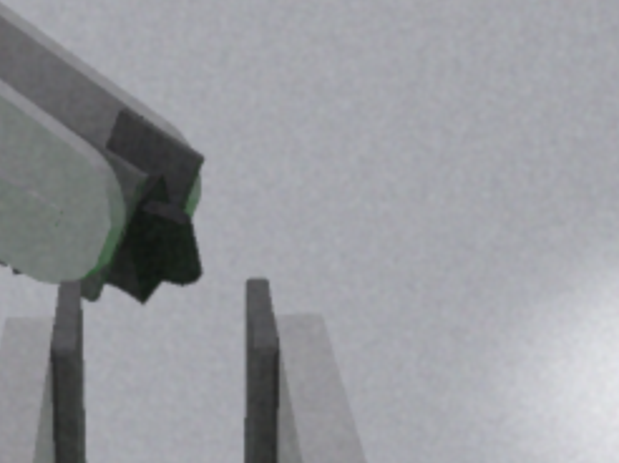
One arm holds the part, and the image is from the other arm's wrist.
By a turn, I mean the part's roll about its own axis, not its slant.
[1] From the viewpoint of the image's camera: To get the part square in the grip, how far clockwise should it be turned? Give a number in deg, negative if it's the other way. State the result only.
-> 27

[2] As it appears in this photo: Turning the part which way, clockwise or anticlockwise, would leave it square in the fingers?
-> Clockwise

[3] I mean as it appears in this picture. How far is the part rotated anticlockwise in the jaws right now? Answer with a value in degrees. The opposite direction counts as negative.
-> 27
